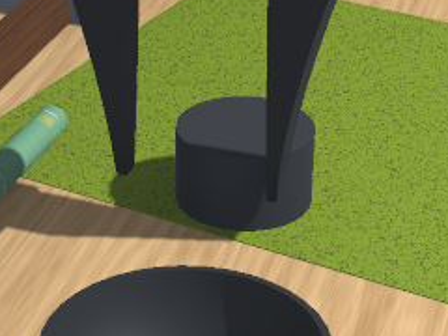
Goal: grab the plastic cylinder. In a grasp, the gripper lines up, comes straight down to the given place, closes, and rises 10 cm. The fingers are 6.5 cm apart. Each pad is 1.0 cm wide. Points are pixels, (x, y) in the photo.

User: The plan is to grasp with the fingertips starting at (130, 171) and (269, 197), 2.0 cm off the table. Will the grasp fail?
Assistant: Yes.
